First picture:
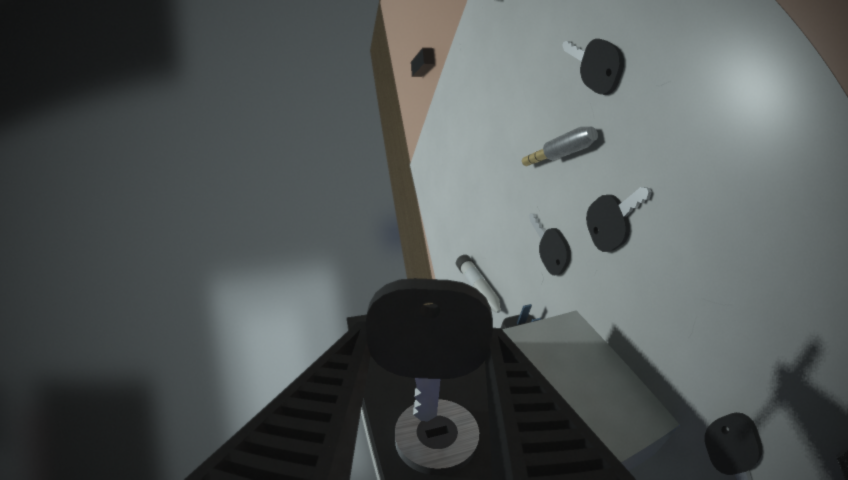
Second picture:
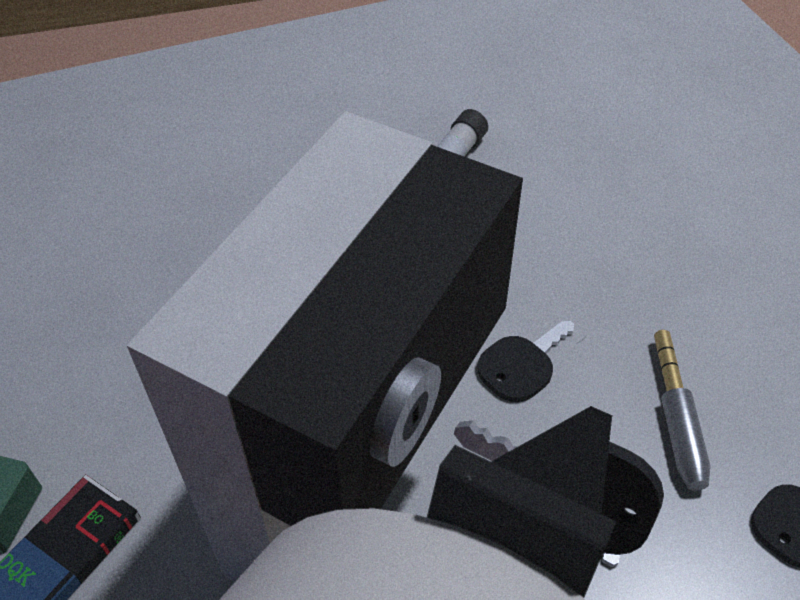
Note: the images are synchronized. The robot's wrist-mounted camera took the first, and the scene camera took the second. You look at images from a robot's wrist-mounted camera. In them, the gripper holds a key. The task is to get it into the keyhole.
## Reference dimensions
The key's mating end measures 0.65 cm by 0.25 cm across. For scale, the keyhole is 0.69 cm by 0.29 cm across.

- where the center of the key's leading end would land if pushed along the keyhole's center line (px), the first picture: (423, 436)
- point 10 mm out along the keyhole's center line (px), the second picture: (453, 434)
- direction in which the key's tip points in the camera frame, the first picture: [-0.03, 0.87, 0.48]
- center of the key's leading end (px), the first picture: (424, 417)
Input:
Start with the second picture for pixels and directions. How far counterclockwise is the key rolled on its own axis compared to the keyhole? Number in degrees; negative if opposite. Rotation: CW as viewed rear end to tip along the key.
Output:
-19.5
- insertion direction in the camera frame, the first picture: [-0.03, 0.88, 0.48]
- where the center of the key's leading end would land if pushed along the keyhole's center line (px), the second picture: (414, 407)
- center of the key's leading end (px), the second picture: (456, 427)
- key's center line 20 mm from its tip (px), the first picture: (427, 372)
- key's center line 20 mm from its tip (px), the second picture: (538, 466)
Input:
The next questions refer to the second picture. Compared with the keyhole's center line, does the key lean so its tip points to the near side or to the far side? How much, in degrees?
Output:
0.2 degrees to the far side
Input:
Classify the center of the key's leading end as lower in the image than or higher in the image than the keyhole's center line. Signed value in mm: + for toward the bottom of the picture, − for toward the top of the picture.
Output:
-1.6
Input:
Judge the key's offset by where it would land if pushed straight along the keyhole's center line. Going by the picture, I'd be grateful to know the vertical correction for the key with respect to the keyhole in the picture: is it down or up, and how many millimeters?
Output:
Down, 1.6 mm
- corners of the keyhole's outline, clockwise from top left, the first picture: (424, 430), (446, 425), (449, 432), (427, 438)
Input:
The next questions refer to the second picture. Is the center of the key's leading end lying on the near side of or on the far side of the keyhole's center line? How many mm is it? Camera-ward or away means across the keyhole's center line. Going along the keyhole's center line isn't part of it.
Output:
4.2 mm to the near side
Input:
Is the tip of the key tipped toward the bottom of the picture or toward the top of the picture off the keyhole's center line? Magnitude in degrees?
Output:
0.3 degrees up
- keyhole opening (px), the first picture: (437, 431)
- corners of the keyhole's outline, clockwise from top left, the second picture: (418, 403), (418, 419), (412, 428), (412, 412)
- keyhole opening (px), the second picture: (415, 416)
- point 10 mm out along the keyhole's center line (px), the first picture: (439, 414)
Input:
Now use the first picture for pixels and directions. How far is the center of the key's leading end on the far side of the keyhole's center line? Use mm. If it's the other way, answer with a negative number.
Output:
-2.2
